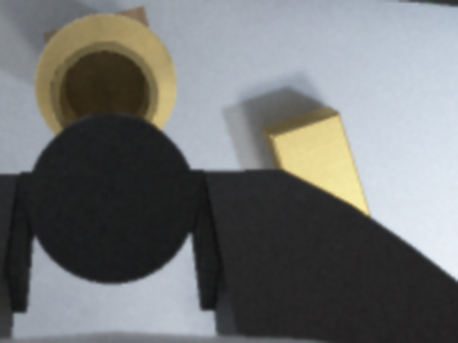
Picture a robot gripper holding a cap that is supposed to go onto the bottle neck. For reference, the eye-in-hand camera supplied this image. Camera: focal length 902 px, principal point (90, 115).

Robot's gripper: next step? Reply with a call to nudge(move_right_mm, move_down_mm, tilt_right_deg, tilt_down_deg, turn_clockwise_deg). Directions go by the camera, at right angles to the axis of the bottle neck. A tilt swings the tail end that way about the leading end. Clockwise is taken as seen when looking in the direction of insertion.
nudge(-0.8, -9.4, 0, 3, 0)
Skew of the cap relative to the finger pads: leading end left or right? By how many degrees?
0.0°
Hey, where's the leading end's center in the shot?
(111, 182)
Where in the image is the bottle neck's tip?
(104, 96)
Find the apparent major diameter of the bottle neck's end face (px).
111 px
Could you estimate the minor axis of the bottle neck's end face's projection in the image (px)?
110 px
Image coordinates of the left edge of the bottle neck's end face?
(49, 96)
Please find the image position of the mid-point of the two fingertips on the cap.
(111, 188)
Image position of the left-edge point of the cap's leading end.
(39, 182)
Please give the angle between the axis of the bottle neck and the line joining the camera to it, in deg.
3.6°
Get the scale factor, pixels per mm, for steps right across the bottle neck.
8.4
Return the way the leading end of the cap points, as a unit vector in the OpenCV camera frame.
[0.02, -0.04, 1.00]
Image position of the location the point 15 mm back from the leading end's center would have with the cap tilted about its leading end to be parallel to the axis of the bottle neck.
(111, 207)
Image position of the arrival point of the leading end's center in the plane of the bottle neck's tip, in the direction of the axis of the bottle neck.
(111, 174)
